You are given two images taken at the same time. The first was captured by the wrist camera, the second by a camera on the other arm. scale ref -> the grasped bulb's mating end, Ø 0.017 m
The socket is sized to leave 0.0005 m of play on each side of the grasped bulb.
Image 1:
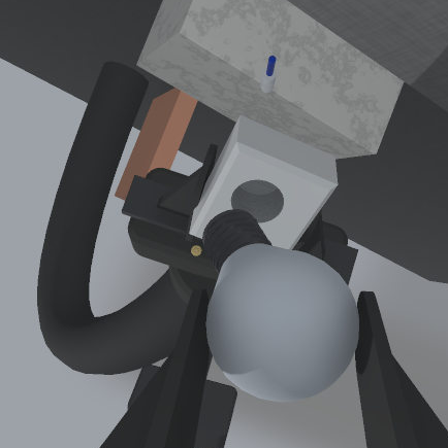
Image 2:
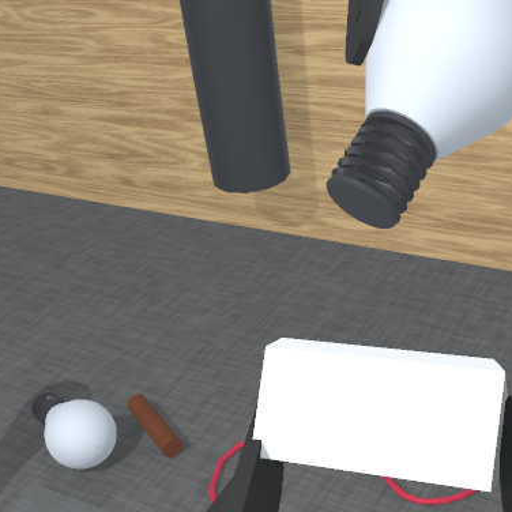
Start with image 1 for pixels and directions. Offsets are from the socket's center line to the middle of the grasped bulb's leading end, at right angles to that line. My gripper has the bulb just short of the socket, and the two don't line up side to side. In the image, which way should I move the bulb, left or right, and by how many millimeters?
Right, 8 mm
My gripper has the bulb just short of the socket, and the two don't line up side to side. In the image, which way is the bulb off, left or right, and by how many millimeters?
Left, 8 mm
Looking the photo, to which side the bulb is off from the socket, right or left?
Left
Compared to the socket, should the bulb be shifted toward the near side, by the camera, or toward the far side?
Toward the far side, 12 mm.
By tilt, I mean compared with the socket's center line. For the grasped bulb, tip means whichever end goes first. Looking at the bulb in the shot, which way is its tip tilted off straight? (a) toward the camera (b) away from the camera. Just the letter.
b
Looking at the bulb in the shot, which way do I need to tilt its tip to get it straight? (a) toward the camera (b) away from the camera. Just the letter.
a
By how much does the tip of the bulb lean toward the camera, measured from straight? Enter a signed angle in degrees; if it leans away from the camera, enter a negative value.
-3°
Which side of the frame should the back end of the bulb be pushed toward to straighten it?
Left
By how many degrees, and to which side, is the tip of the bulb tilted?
23° to the left
